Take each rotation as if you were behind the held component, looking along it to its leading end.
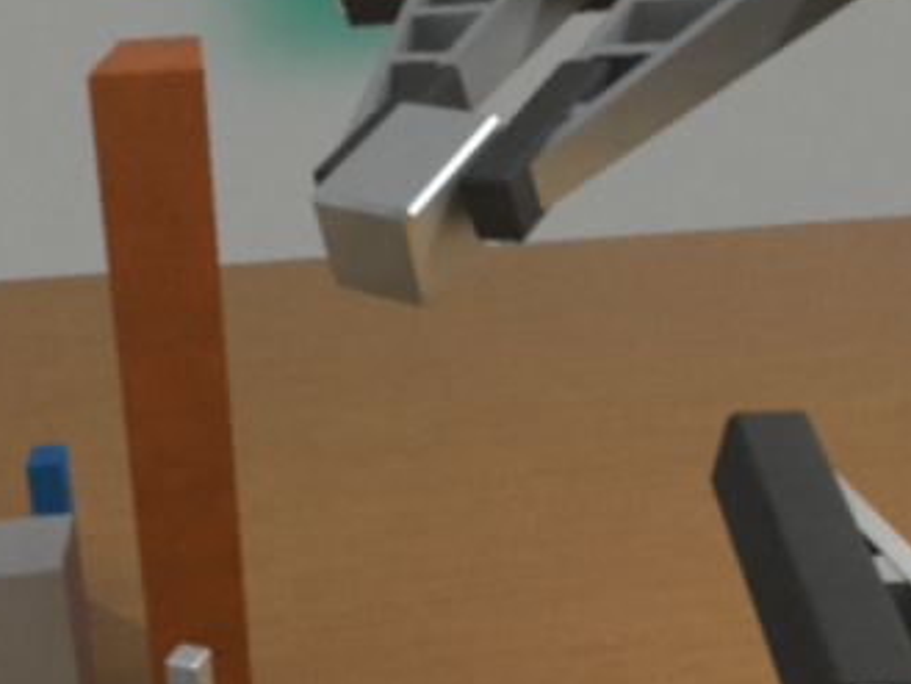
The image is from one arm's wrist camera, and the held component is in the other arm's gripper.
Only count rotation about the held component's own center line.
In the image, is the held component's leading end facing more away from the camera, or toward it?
Toward
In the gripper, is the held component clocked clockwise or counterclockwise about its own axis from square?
Counterclockwise
